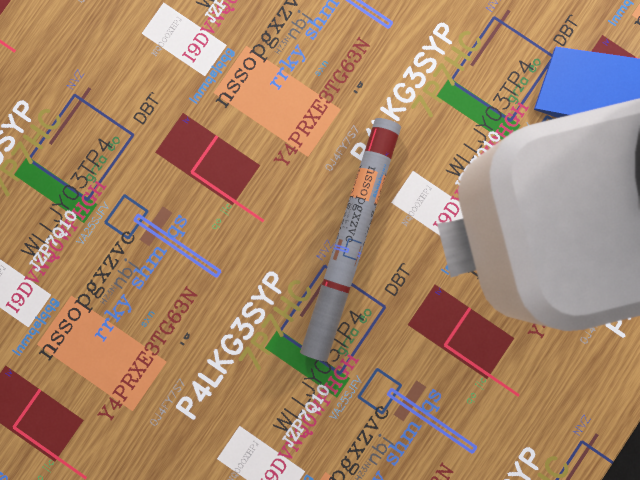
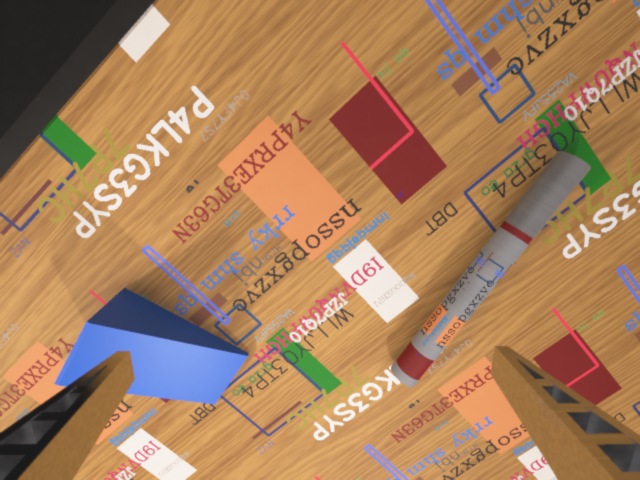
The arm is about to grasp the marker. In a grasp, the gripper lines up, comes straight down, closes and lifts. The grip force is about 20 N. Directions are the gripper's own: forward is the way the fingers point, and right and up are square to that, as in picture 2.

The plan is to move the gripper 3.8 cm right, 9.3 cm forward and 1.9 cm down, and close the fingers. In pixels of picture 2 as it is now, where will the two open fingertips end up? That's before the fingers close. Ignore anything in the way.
(293, 285) and (479, 283)

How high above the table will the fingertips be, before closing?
0.8 cm

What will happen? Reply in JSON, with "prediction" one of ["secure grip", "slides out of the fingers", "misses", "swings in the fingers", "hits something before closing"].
{"prediction": "hits something before closing"}

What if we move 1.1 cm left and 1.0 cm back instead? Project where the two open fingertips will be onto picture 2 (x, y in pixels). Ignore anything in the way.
(65, 392) and (465, 385)
